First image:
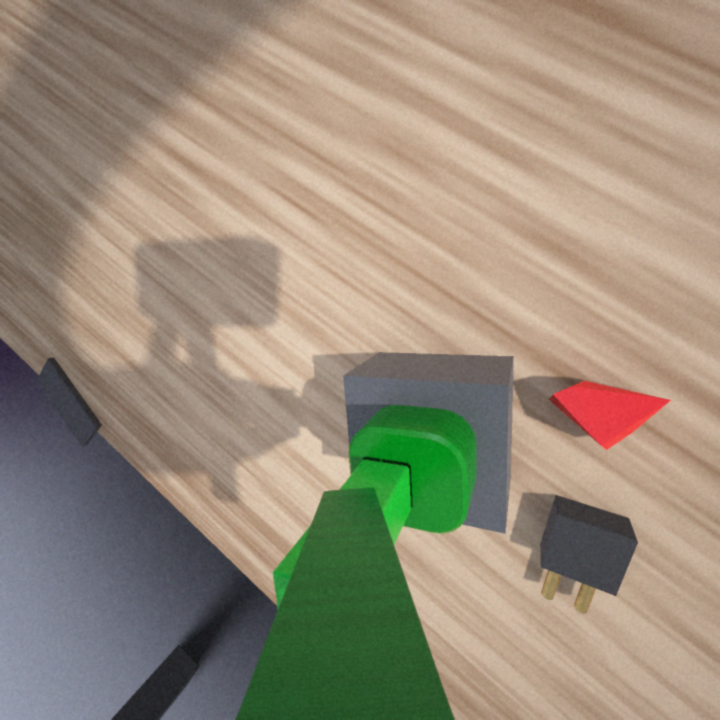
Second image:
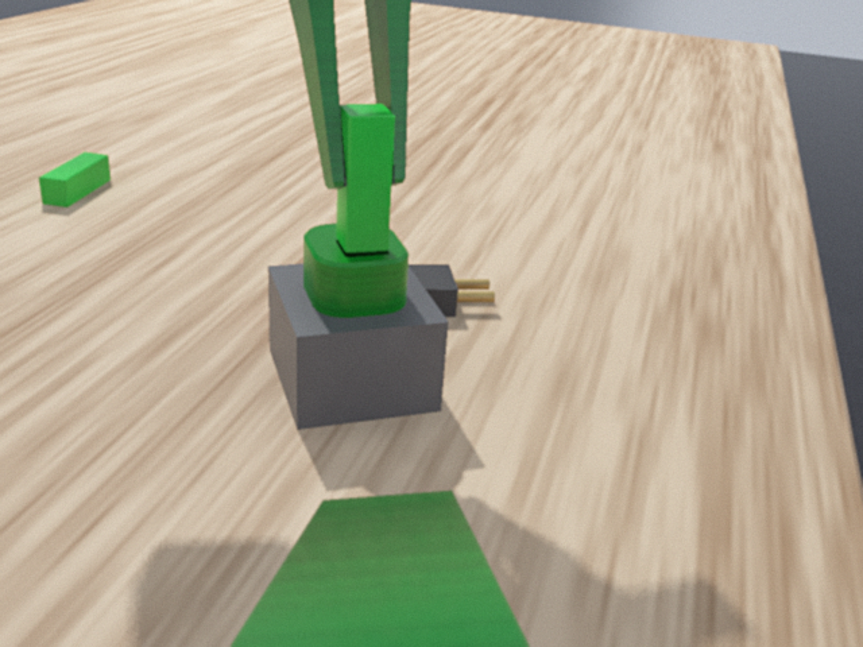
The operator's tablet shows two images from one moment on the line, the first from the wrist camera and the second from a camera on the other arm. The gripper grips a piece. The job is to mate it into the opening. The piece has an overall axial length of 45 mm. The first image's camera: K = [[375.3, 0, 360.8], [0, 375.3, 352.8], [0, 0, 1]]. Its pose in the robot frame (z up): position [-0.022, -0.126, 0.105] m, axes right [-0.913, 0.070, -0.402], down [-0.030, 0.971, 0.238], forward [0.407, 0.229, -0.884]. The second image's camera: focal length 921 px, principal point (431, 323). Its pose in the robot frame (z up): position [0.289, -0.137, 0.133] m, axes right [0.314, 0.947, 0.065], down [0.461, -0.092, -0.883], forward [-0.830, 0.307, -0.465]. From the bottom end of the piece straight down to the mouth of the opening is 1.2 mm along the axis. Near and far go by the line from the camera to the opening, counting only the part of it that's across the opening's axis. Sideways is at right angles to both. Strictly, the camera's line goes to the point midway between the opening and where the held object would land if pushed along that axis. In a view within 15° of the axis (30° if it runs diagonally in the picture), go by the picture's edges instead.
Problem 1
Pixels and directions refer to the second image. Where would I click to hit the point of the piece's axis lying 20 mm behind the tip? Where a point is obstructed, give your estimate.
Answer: (364, 186)

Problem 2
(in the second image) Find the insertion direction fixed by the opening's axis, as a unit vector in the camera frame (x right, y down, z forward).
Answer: [-0.07, 0.88, 0.47]

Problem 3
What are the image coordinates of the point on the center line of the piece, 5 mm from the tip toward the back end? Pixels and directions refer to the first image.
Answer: (380, 494)

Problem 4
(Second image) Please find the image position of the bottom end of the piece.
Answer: (362, 243)

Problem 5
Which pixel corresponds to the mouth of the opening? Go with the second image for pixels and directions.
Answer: (362, 247)

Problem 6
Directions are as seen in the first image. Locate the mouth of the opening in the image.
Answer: (387, 482)

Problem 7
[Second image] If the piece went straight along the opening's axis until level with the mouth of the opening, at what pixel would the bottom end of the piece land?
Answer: (362, 246)

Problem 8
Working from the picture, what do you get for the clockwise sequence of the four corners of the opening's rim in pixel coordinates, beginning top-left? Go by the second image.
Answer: (334, 239), (378, 236), (390, 254), (345, 257)

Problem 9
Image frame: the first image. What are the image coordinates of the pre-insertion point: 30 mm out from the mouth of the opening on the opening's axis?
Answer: (342, 553)

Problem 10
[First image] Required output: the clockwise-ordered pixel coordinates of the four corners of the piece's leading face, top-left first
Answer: (363, 460), (407, 467), (409, 509), (366, 500)

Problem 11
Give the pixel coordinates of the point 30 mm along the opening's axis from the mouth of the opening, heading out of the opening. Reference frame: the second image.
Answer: (365, 160)

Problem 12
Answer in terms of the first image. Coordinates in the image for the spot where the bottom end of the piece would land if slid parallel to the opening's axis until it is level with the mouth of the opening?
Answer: (387, 482)

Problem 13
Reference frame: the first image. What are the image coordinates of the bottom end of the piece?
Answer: (386, 484)

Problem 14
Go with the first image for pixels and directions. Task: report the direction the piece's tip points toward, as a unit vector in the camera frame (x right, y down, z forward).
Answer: [0.40, -0.24, 0.89]

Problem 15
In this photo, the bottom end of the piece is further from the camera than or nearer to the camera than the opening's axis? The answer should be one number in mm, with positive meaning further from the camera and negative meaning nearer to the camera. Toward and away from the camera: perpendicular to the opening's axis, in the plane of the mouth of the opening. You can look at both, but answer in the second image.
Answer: 0.2
